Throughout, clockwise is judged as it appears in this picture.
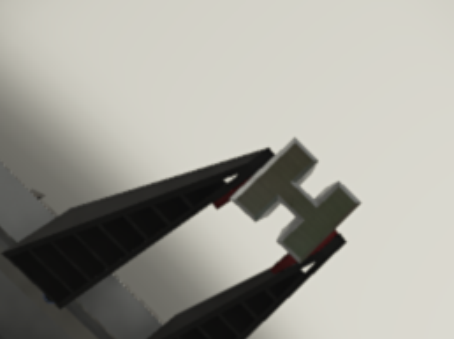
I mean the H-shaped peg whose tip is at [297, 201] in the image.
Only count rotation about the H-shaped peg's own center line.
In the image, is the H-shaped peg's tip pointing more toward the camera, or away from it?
Toward
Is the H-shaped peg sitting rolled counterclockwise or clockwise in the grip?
Counterclockwise
